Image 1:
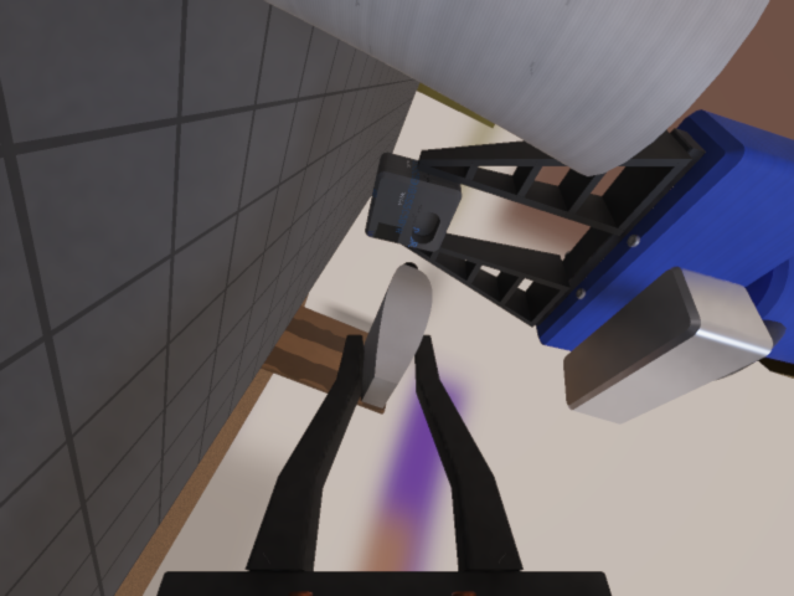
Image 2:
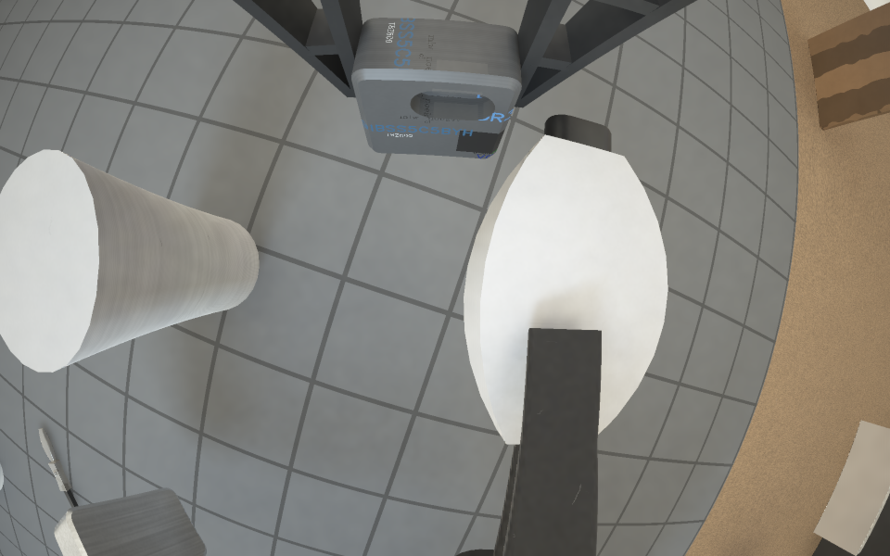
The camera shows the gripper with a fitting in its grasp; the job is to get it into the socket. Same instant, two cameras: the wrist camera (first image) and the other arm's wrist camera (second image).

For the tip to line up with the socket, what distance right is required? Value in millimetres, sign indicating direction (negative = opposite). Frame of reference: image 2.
-26.2

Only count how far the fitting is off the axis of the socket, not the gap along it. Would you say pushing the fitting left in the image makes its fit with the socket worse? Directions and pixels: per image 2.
No

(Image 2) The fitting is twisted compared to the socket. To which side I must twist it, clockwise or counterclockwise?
Counterclockwise

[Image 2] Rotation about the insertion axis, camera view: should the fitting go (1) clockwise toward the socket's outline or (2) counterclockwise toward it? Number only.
2

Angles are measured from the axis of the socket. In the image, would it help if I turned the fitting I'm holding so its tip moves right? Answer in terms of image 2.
No

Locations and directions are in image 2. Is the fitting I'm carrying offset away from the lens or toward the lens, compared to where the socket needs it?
It's offset away from the lens.

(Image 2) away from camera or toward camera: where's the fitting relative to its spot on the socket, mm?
away from camera, 7.3 mm

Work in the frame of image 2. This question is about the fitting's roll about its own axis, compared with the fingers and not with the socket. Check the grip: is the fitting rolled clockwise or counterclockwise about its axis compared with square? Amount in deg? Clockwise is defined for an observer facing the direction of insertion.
clockwise, 18 degrees

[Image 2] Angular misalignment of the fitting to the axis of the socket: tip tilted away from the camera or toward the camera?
toward
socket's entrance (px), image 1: (425, 228)
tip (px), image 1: (407, 273)
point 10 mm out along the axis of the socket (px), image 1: (425, 244)
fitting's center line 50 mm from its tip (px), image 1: (387, 356)
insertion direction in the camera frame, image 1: [0.06, -0.76, 0.64]
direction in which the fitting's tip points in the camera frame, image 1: [0.17, -0.68, 0.72]
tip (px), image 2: (578, 126)
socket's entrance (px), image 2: (452, 106)
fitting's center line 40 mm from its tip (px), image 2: (563, 314)
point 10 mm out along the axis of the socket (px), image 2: (450, 148)
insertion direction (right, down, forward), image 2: [0.04, -0.99, 0.15]
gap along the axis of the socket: 1.0 mm
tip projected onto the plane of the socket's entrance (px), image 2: (578, 122)
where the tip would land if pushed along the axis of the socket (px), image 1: (407, 271)
